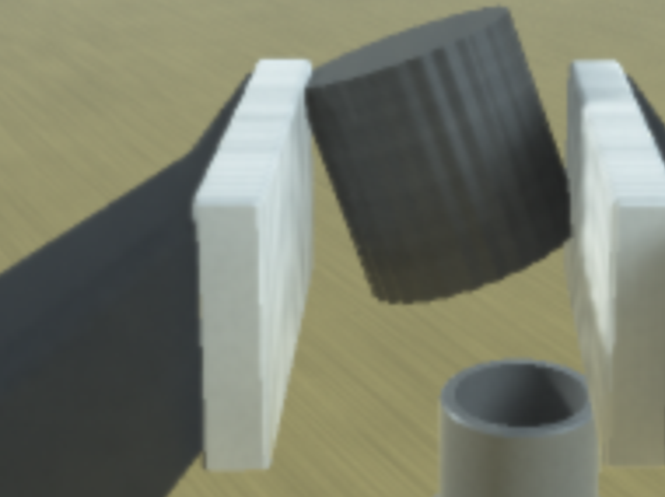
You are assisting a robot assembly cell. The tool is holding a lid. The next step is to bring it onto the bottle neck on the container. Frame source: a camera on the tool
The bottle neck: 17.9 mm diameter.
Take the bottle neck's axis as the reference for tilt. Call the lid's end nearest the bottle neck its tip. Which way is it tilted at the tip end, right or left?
right
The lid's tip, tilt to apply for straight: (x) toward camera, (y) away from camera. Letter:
y
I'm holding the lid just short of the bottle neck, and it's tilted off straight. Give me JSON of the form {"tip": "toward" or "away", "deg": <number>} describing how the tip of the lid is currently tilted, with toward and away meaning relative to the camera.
{"tip": "toward", "deg": 5}
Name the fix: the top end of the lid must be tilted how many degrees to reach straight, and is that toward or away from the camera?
5 degrees toward the camera
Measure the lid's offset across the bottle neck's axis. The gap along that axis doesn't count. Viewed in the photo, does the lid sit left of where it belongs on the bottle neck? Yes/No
Yes
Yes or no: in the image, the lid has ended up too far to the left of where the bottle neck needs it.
Yes
